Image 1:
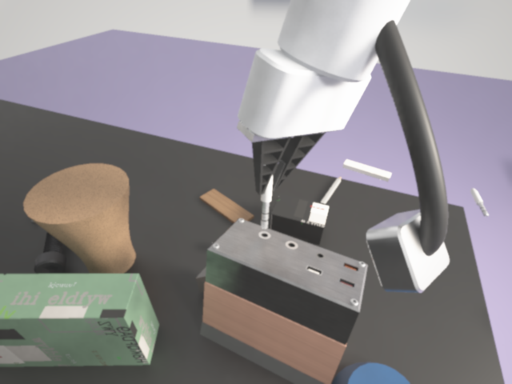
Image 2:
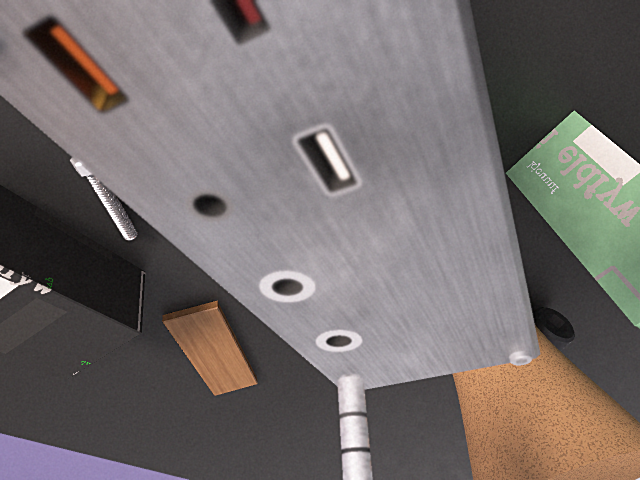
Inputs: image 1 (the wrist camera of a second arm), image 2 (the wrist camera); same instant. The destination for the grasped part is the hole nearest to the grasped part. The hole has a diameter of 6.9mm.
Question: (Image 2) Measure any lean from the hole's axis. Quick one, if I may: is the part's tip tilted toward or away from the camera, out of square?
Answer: Toward

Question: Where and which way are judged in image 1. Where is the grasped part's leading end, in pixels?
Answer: [264, 227]

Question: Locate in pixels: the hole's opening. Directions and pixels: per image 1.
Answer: [264, 235]

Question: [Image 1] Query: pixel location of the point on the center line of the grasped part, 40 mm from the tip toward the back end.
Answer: [266, 190]

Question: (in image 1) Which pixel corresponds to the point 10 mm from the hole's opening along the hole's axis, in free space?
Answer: [266, 226]

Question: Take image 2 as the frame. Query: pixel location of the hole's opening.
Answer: [338, 341]

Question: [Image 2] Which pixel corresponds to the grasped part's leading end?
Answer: [350, 376]

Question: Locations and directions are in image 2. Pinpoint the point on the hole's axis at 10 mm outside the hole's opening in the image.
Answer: [340, 378]

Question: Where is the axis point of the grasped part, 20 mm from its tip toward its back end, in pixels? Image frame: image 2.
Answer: [356, 466]

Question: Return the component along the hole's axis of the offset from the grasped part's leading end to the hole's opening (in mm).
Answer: 9.6 mm

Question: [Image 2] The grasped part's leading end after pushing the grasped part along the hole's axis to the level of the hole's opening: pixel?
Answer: [348, 340]

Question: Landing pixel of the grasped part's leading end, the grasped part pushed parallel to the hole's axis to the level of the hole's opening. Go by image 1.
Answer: [262, 235]
